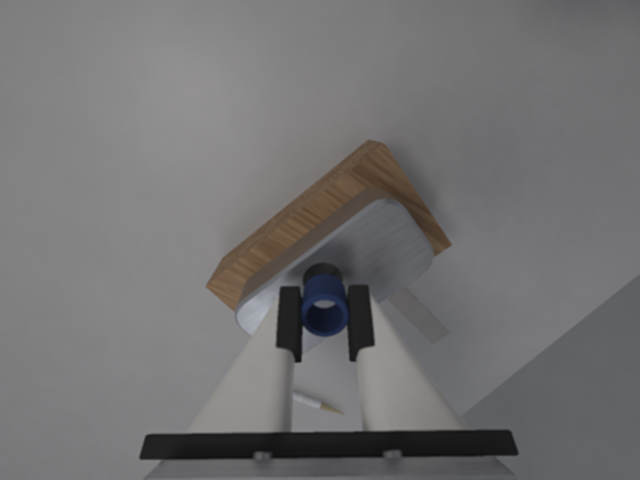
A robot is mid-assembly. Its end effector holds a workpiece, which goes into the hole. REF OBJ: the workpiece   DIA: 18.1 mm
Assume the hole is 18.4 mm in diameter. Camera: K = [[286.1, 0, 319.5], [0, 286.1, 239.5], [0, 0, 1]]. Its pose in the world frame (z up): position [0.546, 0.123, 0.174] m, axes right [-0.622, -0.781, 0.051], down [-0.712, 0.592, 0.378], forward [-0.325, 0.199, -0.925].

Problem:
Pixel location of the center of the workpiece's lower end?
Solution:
(324, 293)
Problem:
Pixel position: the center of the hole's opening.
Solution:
(322, 280)
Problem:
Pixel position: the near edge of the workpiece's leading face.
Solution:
(322, 274)
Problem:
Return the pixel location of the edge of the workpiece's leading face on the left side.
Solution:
(303, 295)
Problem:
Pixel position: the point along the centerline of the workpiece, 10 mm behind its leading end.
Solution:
(324, 306)
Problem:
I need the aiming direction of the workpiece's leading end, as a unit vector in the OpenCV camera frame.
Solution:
[0.00, -0.31, 0.95]
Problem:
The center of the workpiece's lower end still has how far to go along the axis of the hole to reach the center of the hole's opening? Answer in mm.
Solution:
10.8 mm
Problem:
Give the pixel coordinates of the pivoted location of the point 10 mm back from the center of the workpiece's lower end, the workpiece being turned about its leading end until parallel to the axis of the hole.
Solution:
(325, 307)
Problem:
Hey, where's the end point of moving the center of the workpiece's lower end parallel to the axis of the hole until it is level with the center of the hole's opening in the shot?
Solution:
(322, 280)
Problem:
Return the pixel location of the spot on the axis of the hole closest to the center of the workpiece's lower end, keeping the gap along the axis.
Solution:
(324, 293)
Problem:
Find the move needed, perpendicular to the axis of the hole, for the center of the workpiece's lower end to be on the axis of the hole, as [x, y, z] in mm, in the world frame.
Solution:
[0.0, 0.1, 0.0]
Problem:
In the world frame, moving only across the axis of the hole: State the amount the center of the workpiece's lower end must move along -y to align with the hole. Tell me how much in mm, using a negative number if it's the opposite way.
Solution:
-0.1
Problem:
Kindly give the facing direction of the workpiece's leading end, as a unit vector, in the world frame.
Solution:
[-0.09, 0.00, -1.00]
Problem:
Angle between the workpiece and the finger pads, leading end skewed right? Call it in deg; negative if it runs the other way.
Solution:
0
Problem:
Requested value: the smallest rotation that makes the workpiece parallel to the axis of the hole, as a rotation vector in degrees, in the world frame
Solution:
[0, -5, 0]
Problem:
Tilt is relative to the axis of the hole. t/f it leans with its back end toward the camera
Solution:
true
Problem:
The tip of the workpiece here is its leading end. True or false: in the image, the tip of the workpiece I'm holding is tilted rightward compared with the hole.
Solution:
True
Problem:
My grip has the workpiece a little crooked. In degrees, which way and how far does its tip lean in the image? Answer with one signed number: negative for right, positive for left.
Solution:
-3°
